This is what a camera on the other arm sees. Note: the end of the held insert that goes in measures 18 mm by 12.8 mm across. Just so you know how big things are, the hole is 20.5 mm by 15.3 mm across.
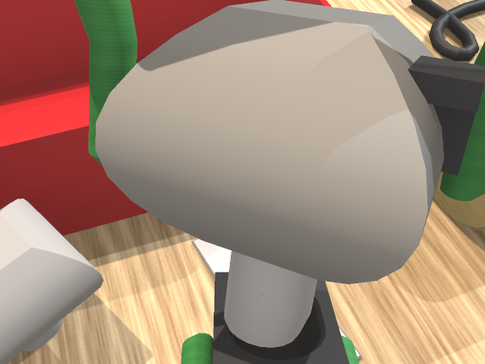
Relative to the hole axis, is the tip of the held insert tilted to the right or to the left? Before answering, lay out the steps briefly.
Tip at (268, 313)
30 mm back along its center line: (294, 146)
If it were straight, that would be at (275, 146)
The difference has a component of 18.4 px to the right
At about 6.86 px/mm, that's 18.4 / 6.86 = 2.7 mm
Its tail end leans asin(2.7 / 30) = 5° that way, so its tip points to the left
So: left
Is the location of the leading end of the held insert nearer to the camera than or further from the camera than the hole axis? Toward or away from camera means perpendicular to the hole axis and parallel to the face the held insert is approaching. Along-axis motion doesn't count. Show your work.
Tip at (268, 313), hole at (274, 315)
Gap along the axis ≈ 2.7 mm
Pushed straight in, it lands at (267, 326)
Its miss has a component of 11.7 px nearer to the camera
Scale that way ≈ 3.77 px/mm
Offset = 11.7 / 3.77 = 3.1 mm
So: nearer
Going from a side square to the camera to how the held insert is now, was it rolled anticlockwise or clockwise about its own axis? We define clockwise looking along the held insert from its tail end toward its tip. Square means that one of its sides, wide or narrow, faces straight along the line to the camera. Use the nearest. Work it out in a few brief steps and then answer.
Across its tip, its midline runs from (235, 301) to (302, 326)
Square to the camera, that would run from (232, 306) to (304, 320)
So it's rolled about 16° clockwise
So: clockwise
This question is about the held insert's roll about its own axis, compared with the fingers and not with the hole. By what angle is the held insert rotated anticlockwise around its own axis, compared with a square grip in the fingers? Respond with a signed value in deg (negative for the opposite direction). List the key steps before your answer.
Across its tip, its midline runs from (235, 301) to (302, 326)
Square in the fingers, that would run from (232, 310) to (304, 316)
So it's rolled about 26° clockwise
So: -26
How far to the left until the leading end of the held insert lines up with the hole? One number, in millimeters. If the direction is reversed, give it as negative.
-1.1
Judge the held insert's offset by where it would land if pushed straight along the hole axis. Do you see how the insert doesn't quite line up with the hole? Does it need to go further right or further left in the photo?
It needs to go further right.
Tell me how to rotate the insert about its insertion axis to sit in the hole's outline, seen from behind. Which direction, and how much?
Counterclockwise, 26 degrees
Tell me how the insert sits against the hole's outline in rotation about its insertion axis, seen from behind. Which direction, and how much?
Clockwise, 26 degrees
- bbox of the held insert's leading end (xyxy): [226, 285, 308, 347]
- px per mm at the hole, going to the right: 5.8
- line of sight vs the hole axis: 52°
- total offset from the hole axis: 3.3 mm
